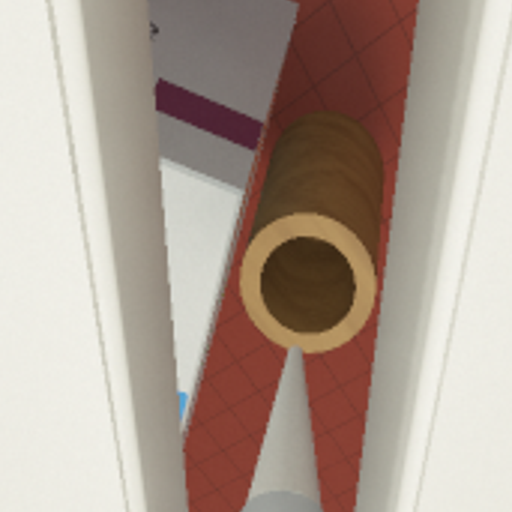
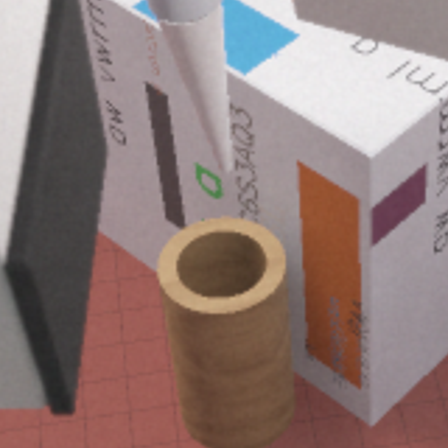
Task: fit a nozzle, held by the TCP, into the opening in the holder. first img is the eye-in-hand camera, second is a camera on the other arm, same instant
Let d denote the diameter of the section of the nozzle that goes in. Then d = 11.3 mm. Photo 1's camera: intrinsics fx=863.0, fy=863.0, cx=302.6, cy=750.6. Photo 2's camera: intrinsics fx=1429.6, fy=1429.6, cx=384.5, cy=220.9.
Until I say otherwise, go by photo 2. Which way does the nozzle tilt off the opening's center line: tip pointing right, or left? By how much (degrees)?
right, 5 deg
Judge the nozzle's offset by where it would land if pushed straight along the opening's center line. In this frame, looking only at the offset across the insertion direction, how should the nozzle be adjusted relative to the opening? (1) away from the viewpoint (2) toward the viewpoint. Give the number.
1
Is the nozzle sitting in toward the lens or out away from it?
in
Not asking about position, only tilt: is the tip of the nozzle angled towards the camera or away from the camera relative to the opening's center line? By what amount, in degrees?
0 deg
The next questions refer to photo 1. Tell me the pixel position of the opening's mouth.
[307, 287]
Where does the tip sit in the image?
[295, 351]
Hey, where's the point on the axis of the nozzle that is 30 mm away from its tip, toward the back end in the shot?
[286, 476]
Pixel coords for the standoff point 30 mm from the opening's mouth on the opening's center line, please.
[292, 376]
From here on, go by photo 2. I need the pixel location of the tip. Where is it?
[225, 168]
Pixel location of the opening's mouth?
[221, 263]
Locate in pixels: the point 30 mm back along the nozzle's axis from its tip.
[196, 44]
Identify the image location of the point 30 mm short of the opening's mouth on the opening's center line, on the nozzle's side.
[209, 155]
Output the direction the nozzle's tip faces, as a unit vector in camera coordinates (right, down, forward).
[0.08, 0.67, 0.74]
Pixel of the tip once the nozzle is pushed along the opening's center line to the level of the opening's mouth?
[236, 270]
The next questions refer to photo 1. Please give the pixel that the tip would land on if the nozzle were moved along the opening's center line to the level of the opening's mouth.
[309, 268]
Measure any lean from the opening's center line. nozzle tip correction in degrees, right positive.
3
